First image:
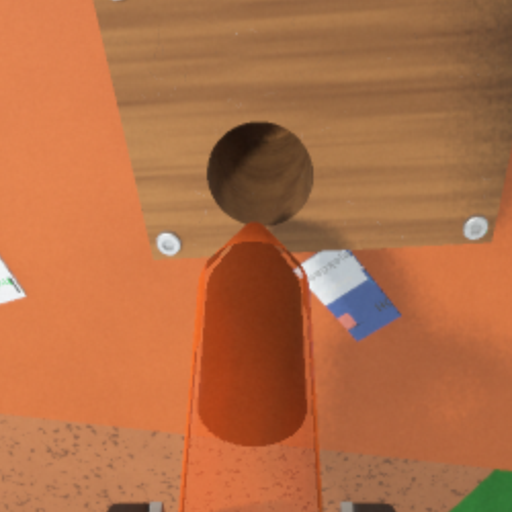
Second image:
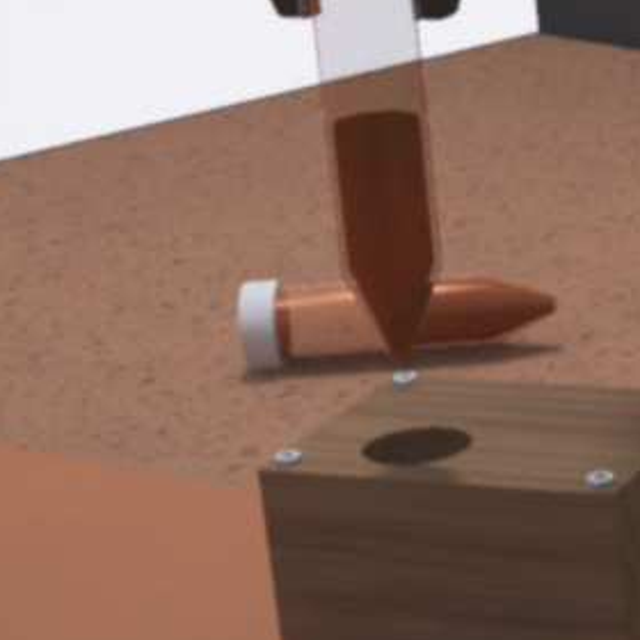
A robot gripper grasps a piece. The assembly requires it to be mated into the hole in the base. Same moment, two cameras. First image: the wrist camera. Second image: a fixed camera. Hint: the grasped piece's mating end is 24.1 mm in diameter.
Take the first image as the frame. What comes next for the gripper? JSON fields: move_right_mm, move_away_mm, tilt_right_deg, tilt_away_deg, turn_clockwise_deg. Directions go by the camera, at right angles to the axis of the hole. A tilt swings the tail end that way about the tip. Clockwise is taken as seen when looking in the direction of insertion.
{"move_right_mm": 0.9, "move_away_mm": -0.7, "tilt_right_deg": -1, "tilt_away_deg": 0, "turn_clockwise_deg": 0}
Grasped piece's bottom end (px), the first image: [254, 233]
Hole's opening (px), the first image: [260, 177]
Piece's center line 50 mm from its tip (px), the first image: [252, 383]
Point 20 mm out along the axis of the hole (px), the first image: [258, 222]
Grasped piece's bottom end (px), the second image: [401, 353]
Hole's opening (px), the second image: [417, 445]
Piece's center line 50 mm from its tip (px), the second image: [379, 150]
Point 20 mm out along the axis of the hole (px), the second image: [407, 367]
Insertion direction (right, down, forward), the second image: [0.09, 0.95, 0.29]
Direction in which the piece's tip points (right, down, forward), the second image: [0.07, 0.95, 0.29]
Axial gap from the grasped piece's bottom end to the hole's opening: 23.5 mm
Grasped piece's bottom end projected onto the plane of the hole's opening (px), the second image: [412, 446]
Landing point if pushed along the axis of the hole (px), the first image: [256, 180]
